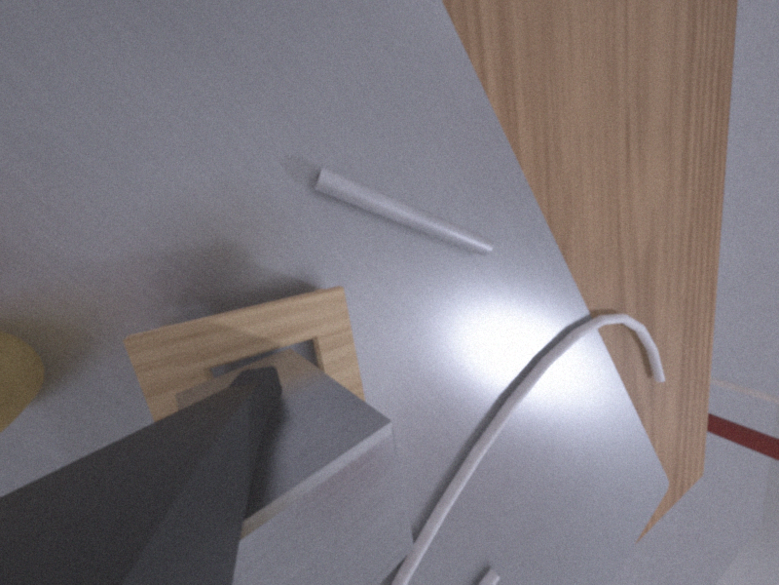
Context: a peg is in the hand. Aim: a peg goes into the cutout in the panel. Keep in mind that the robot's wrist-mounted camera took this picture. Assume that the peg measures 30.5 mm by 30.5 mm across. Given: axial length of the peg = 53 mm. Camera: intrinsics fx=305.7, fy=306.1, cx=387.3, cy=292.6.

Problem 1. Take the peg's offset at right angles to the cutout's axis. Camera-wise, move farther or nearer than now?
Nearer
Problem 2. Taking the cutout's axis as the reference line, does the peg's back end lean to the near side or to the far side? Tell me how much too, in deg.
0°
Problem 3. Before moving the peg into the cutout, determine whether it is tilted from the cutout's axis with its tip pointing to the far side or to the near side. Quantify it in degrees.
0°
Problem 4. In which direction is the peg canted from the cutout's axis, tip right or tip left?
left
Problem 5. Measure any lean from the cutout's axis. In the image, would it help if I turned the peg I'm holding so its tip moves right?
Yes
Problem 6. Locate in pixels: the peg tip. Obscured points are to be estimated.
[251, 412]
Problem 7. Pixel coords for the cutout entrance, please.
[276, 398]
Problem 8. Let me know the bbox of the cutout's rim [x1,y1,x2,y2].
[207, 338, 332, 460]
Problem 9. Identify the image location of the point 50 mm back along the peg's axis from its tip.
[330, 538]
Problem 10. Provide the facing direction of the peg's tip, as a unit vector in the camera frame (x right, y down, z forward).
[-0.61, -0.12, 0.78]
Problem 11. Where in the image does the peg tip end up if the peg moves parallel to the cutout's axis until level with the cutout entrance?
[251, 406]
